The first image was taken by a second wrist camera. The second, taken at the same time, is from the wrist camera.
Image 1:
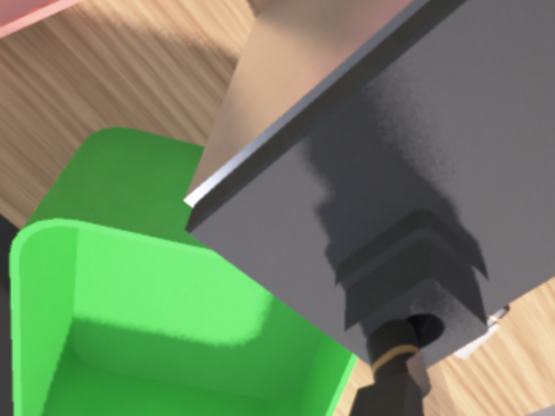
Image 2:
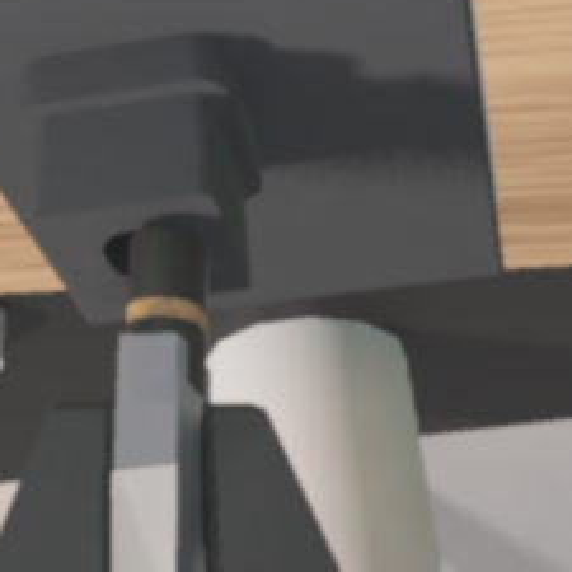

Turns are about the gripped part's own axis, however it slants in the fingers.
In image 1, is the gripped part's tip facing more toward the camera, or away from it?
Away
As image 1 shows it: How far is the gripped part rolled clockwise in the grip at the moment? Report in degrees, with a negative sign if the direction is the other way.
-16
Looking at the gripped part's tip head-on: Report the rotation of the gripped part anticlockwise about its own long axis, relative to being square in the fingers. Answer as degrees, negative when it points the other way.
-16
